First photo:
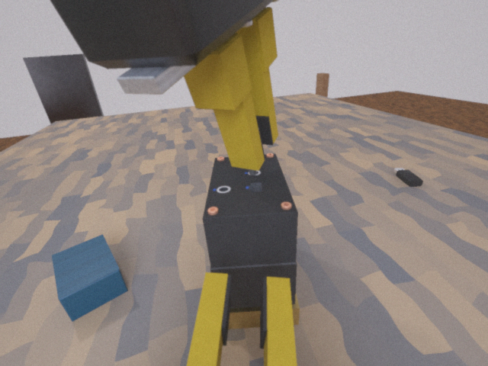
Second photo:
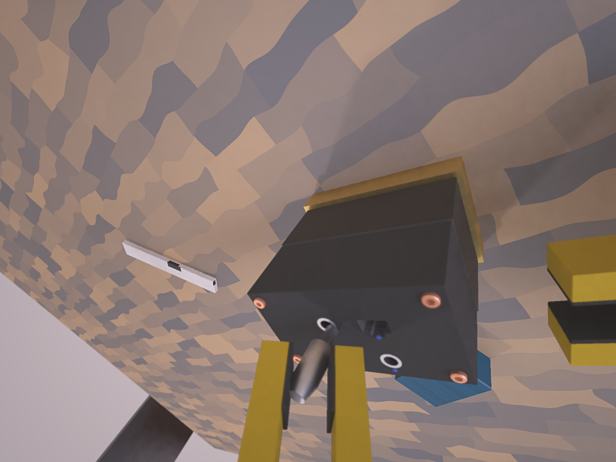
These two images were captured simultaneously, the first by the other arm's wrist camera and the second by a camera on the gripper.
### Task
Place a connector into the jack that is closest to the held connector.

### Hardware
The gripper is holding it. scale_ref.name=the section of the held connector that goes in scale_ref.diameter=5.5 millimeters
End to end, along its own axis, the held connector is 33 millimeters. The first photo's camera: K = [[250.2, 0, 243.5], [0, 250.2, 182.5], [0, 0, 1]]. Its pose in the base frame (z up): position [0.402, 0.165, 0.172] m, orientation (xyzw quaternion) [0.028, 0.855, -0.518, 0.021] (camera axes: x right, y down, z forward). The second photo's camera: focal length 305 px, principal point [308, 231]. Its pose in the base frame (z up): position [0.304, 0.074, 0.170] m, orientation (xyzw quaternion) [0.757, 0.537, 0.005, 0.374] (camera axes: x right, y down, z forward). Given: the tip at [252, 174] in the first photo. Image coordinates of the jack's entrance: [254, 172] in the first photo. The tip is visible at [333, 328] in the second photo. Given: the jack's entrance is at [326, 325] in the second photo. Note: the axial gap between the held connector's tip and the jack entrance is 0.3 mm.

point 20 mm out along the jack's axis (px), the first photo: [252, 146]
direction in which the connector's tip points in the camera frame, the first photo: [-0.01, 0.91, 0.42]
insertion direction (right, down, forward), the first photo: [0.07, 0.88, 0.46]
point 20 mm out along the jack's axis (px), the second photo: [309, 366]
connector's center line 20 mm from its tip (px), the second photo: [312, 366]
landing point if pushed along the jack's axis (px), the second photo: [333, 327]
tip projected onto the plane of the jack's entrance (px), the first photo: [252, 174]
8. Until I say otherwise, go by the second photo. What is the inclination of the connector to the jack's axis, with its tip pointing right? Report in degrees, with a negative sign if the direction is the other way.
5
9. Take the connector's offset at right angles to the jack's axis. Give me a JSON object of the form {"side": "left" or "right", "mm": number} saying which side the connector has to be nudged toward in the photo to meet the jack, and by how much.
{"side": "left", "mm": 3.0}
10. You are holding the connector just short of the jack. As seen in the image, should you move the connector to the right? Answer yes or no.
No
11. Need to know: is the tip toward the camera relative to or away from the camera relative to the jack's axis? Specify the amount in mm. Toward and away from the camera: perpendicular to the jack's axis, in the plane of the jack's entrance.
0.6 mm toward
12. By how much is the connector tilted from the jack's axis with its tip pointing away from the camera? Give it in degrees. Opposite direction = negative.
2
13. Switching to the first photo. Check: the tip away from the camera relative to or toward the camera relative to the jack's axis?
toward
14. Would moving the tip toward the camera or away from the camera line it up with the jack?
away
